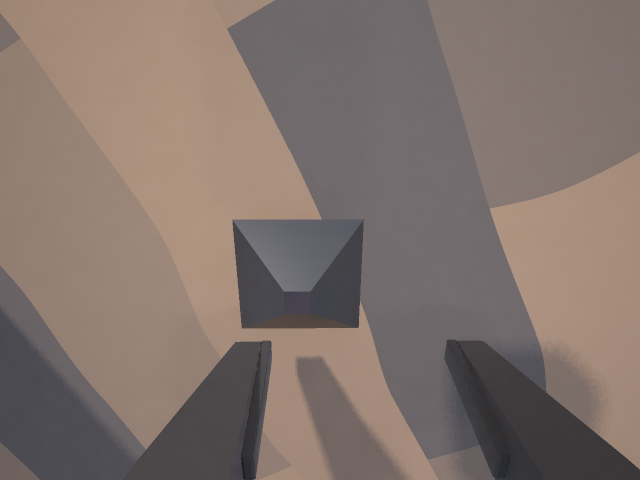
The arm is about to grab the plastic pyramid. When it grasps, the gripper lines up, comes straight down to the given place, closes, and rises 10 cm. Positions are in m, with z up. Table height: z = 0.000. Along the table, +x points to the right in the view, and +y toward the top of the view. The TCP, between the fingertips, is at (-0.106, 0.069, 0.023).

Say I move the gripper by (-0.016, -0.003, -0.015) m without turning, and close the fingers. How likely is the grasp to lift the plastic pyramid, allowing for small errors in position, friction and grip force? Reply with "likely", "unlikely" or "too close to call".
unlikely
